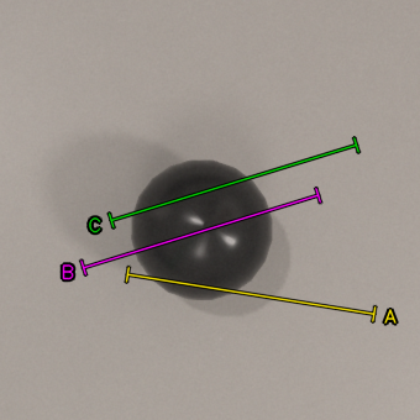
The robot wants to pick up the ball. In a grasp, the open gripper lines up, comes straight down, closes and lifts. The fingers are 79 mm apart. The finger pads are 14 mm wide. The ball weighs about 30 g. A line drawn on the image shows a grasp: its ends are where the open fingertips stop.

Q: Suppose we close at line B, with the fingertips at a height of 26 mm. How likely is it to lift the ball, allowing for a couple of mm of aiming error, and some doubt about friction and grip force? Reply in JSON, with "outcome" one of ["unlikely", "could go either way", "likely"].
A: {"outcome": "likely"}
